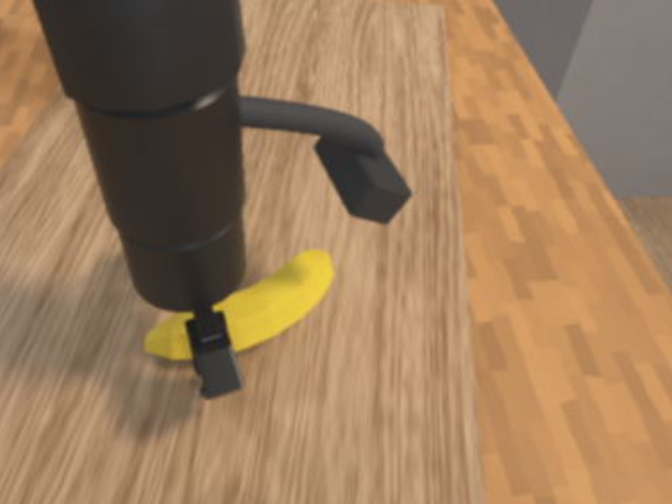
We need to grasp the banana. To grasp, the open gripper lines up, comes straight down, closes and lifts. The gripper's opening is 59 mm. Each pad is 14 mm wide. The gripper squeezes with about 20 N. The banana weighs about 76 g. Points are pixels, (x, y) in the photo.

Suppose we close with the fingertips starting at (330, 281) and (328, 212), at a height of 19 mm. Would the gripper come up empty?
Yes.
